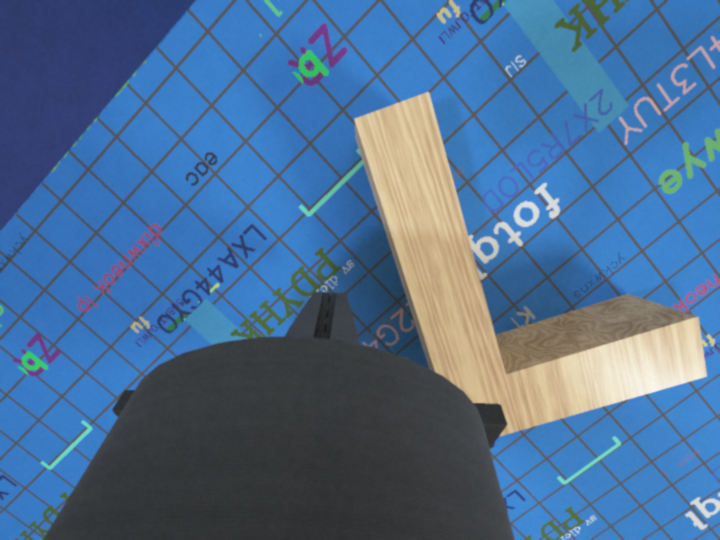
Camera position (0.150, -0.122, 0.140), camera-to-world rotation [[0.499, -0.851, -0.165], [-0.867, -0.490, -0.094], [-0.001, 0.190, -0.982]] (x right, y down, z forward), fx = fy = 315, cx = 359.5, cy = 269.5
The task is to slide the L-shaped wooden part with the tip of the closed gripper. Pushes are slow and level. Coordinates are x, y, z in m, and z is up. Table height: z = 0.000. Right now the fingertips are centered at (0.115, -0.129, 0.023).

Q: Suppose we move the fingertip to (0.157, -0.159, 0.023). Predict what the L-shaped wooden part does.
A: It slides, and turns clockwise by about 20° (seen from above).

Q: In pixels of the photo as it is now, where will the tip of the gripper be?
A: (455, 239)

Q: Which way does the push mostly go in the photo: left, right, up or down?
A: right

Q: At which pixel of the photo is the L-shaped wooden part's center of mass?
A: (488, 308)
